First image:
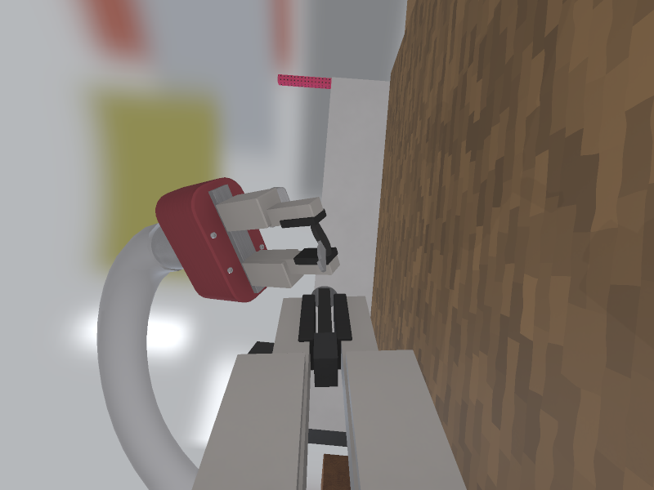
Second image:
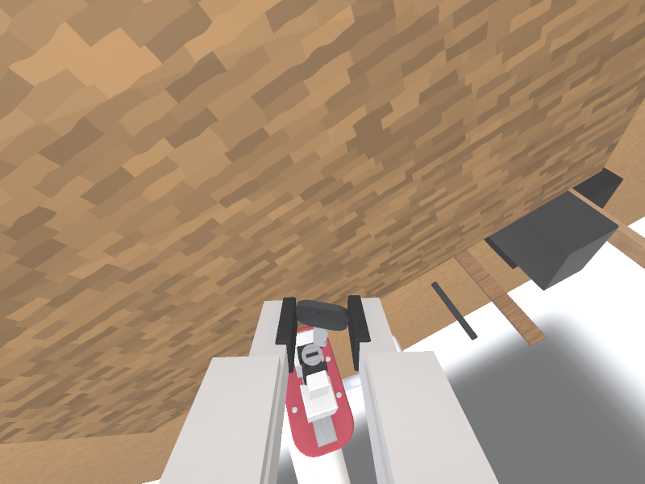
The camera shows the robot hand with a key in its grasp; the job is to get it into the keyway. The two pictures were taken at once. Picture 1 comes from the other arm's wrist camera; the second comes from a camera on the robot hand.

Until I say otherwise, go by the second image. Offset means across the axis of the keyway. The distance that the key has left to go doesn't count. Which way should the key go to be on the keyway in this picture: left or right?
left

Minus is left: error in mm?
5.1 mm

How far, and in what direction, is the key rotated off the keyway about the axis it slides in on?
27 degrees clockwise

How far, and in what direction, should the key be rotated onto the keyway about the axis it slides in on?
27 degrees counterclockwise

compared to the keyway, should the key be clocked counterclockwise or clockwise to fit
counterclockwise

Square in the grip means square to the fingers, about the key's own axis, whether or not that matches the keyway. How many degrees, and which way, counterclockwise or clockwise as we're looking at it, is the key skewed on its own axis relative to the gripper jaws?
12 degrees clockwise

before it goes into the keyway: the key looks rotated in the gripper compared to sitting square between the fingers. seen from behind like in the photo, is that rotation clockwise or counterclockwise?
clockwise

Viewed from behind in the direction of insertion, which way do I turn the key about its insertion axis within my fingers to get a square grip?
Anticlockwise
